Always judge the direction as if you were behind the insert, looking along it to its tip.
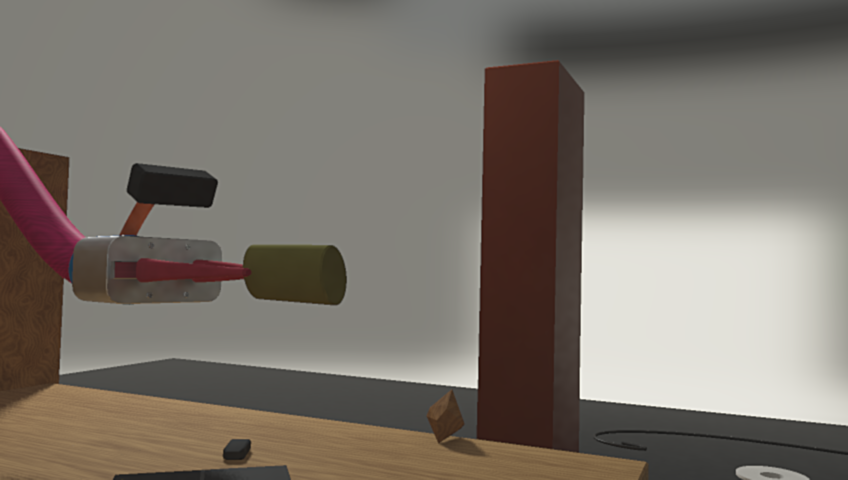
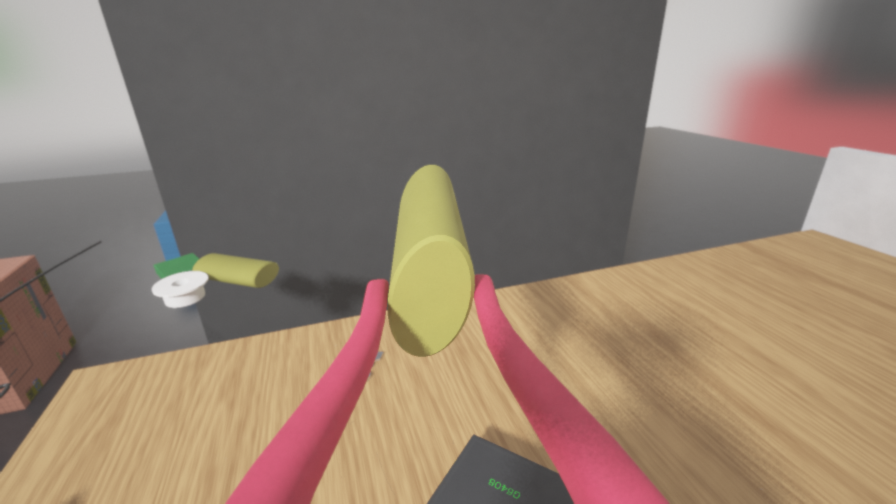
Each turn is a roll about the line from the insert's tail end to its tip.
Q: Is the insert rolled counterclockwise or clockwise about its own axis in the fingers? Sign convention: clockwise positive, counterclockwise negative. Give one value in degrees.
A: 13.0
